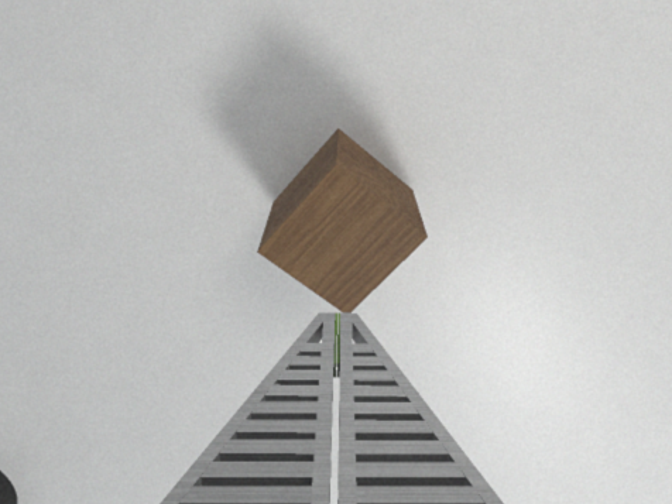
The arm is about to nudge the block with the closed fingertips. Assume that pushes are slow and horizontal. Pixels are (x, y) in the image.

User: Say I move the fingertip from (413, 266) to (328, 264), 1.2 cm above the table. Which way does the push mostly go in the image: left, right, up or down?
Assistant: left

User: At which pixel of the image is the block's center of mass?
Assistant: (342, 217)

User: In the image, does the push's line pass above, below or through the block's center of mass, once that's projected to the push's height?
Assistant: Below it

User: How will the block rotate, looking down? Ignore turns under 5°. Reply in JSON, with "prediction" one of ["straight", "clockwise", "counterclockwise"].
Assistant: {"prediction": "clockwise"}
